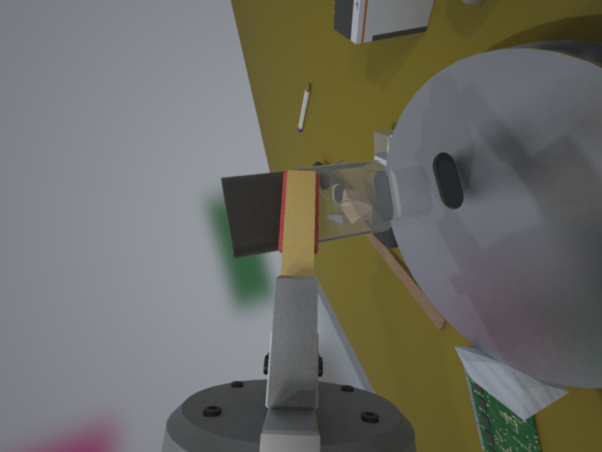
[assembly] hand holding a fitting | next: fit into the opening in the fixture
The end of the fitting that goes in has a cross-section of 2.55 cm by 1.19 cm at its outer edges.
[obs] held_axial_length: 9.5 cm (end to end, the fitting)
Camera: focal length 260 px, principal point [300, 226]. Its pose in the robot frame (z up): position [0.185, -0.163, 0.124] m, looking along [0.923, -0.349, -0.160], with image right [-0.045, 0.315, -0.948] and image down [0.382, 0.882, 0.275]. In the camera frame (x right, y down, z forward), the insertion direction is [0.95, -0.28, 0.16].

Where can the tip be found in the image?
[421, 190]
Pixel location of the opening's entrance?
[447, 181]
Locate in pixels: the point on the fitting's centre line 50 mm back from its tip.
[330, 203]
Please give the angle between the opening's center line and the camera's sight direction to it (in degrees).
50 degrees
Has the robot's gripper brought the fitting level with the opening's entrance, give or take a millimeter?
No
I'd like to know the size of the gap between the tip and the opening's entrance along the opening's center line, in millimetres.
12 mm
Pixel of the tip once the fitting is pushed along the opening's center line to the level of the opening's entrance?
[442, 184]
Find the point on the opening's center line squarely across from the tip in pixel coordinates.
[425, 187]
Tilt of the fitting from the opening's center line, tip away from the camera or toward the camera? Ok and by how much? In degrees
Away, 7 degrees
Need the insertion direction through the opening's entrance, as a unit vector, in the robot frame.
[0.00, 0.00, -1.00]
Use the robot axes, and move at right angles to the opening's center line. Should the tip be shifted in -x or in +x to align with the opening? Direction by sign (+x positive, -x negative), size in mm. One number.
-4
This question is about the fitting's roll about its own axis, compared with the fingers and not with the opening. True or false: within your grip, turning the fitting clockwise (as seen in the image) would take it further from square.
True
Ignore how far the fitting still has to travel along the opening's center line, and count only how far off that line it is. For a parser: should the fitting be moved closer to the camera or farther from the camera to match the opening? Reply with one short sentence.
It should be moved closer to the camera.
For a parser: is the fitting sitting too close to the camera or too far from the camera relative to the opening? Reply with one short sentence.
It is too far from the camera.
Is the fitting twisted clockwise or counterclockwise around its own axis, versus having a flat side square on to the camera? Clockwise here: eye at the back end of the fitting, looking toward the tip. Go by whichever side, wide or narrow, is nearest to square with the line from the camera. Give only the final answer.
Counterclockwise
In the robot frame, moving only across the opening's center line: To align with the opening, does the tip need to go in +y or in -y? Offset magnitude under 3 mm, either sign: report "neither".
neither
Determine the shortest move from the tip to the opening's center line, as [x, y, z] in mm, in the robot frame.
[-4.1, 0.7, 0.0]
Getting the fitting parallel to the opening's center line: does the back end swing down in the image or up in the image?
Down
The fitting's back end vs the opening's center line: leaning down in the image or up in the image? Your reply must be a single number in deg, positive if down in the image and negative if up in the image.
-7
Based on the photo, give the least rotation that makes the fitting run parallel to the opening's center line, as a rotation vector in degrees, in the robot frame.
[-4, 9, 0]
